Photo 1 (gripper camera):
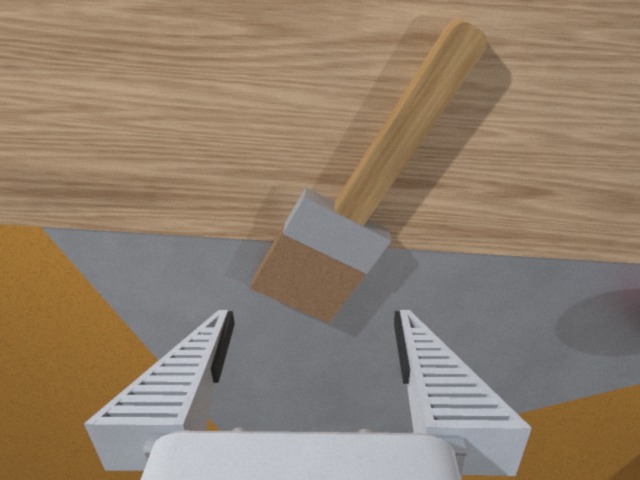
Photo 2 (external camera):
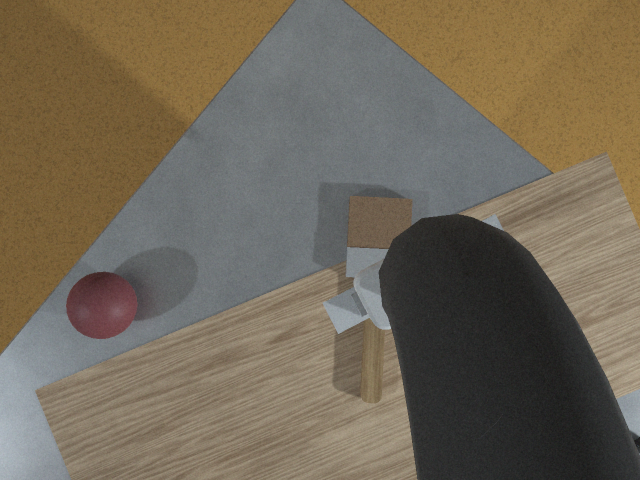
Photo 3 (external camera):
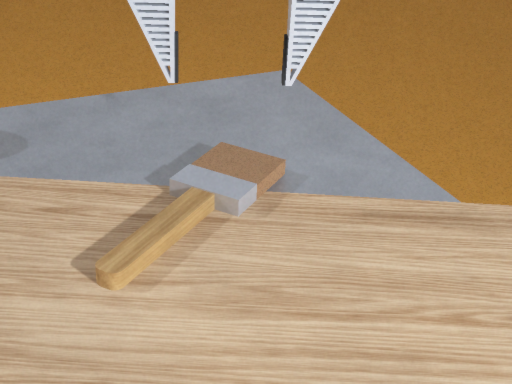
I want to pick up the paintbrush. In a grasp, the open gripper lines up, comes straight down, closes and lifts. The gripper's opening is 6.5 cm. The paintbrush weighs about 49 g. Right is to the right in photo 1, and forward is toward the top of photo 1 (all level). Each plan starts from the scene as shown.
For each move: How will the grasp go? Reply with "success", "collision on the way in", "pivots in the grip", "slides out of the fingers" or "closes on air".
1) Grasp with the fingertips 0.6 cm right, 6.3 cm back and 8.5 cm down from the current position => slides out of the fingers
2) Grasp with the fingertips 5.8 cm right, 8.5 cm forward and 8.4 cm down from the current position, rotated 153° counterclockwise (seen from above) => success
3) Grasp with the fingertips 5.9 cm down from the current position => closes on air
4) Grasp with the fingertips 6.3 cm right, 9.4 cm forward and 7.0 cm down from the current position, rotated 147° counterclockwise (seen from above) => closes on air
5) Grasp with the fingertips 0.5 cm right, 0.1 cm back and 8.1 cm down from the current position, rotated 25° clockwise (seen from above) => collision on the way in
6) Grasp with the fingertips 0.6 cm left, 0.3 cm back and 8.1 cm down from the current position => collision on the way in
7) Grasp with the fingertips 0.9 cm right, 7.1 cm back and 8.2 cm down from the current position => slides out of the fingers
